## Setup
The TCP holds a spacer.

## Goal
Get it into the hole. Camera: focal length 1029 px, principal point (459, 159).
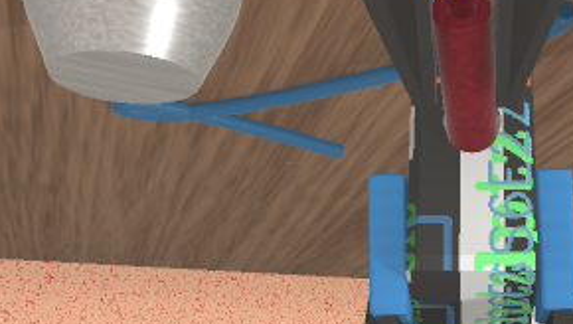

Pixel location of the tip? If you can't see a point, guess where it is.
(472, 131)
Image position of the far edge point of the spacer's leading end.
(472, 110)
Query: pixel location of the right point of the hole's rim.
(501, 120)
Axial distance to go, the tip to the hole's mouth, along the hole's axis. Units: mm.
0.5 mm
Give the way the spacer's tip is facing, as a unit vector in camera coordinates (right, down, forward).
[0.06, 0.53, 0.84]
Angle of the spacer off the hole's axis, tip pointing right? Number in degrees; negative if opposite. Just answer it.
3
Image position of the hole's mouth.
(472, 120)
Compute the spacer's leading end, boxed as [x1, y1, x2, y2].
[447, 110, 497, 152]
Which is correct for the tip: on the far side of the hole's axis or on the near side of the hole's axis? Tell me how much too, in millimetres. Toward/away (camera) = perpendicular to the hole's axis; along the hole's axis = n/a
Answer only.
near side, 2.2 mm
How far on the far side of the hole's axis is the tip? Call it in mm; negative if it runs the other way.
-2.2
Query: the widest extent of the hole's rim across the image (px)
58 px
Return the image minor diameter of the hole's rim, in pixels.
50 px
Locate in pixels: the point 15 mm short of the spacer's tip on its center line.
(467, 71)
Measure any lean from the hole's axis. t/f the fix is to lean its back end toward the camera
true
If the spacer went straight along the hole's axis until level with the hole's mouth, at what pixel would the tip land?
(472, 132)
